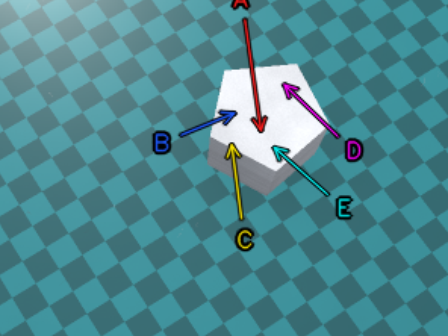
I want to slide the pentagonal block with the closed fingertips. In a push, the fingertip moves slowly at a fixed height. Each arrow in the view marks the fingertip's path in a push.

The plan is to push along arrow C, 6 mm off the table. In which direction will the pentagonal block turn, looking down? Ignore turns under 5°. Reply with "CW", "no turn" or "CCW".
CW
